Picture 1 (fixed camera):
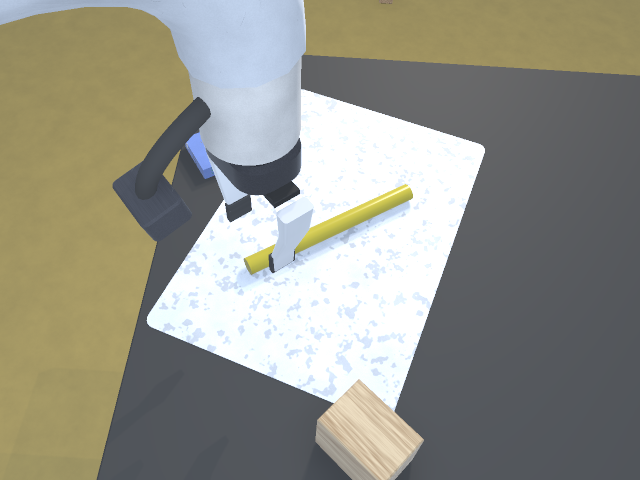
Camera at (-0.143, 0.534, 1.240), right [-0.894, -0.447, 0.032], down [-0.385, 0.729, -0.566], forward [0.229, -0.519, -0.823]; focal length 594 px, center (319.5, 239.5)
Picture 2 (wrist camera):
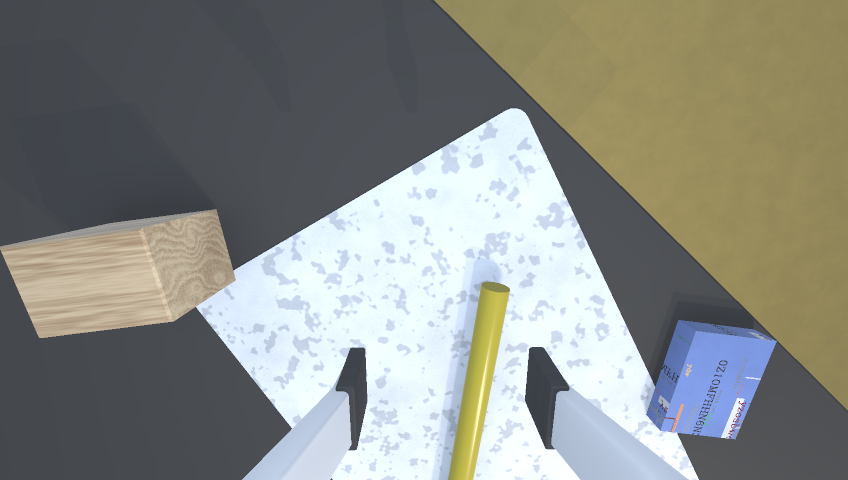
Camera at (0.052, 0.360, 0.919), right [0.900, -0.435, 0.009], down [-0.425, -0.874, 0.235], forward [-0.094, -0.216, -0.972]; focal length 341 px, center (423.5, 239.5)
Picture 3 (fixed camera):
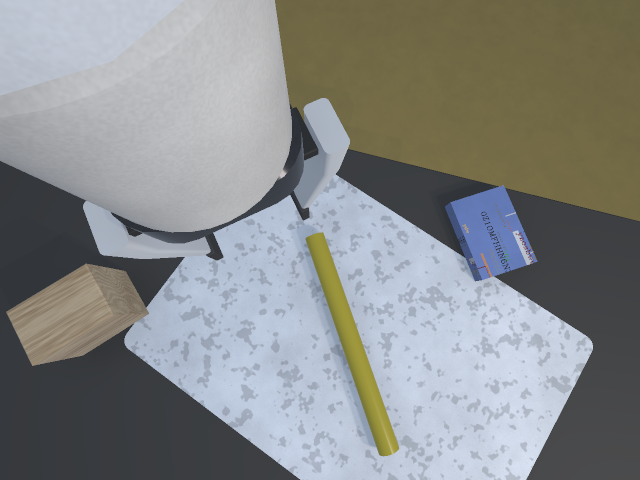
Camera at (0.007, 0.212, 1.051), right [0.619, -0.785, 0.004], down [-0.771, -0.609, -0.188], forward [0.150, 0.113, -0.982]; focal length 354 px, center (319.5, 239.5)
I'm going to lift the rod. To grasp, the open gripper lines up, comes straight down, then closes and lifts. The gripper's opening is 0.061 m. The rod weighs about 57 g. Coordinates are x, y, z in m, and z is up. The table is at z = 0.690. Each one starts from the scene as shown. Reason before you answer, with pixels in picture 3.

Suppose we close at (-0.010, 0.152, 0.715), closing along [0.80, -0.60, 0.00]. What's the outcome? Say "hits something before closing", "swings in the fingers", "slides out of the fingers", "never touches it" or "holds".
Open fingertips: (326, 373) and (391, 355)
Their height above the table: 0.025 m
Way in: clear.
Between the pads: nothing. They close 0.005 m short of it.
Answer: never touches it

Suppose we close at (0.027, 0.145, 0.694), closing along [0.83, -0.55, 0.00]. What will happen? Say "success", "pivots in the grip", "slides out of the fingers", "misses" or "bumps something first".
Open fingertips: (356, 345) and (414, 324)
Their height above the table: 0.004 m
Way in: a finger hits the rod at (349, 336).
Answer: bumps something first

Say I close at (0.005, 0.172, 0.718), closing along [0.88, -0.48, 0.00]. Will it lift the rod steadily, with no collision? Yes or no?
Open fingertips: (321, 351) and (382, 324)
Their height above the table: 0.028 m
Way in: clear.
Between the pads: nothing. They close 0.009 m short of it.
Answer: No

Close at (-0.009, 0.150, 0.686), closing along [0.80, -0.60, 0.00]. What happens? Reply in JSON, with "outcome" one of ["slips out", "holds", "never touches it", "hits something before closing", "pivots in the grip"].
Open fingertips: (328, 368) and (387, 351)
Their height above the table: -0.004 m
Way in: a finger hits the table at (396, 362).
Answer: {"outcome": "hits something before closing"}
